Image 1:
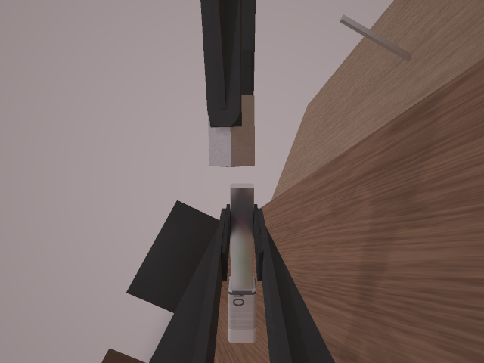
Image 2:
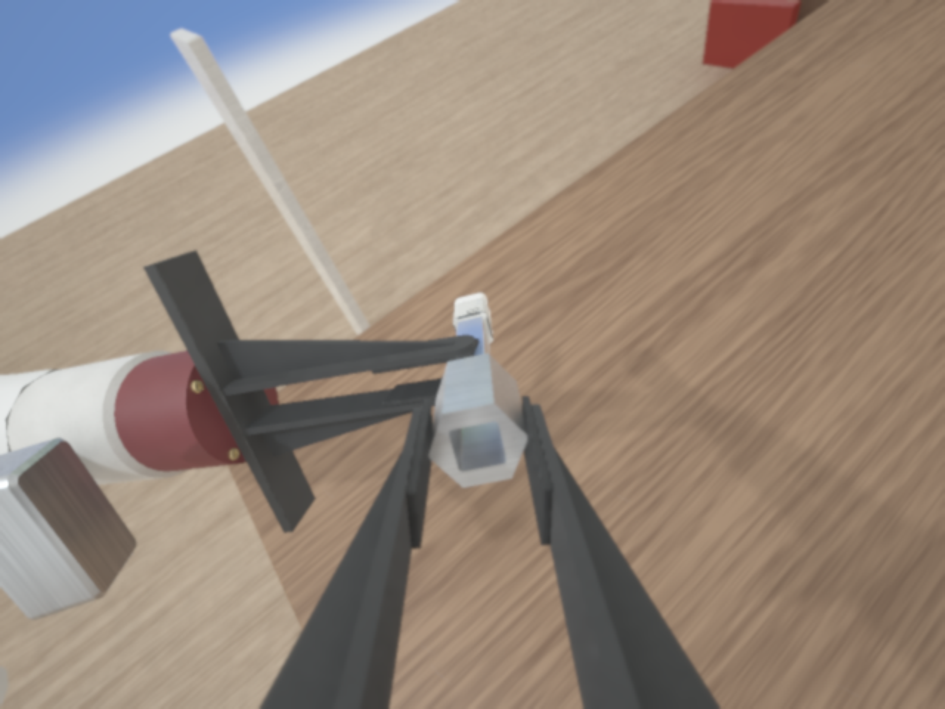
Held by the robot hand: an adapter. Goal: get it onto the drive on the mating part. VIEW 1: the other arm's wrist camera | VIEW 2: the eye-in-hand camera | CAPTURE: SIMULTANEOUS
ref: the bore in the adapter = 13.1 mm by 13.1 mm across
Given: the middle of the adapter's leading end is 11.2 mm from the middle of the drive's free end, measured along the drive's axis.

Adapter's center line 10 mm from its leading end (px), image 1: (232,145)

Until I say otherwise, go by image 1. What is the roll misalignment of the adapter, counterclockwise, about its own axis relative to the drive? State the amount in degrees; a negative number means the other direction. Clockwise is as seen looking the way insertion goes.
-1.7
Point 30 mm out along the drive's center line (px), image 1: (241,128)

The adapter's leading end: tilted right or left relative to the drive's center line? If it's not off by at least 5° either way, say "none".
none
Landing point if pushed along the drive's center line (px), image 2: (476,374)
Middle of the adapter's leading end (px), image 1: (233,164)
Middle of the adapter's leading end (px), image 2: (476,389)

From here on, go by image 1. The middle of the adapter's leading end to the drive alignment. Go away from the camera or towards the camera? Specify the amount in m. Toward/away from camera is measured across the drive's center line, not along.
0.002 m towards

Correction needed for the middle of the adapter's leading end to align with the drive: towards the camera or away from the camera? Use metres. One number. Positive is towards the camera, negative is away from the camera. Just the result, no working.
0.002

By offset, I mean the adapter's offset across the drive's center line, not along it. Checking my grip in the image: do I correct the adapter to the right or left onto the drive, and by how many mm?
Right, 5 mm

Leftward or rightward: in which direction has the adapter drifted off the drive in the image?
Leftward
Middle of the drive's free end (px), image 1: (241,185)
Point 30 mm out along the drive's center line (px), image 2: (473,434)
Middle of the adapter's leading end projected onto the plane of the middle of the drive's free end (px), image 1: (233,184)
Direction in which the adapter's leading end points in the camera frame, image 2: [-0.01, -0.37, 0.93]
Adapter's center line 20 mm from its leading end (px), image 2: (477,419)
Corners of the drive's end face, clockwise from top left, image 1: (230,183), (253,183), (254,187), (229,187)
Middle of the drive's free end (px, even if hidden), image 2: (473,388)

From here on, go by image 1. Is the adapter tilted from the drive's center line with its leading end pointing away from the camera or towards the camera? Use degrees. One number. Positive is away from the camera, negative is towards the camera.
-0.6
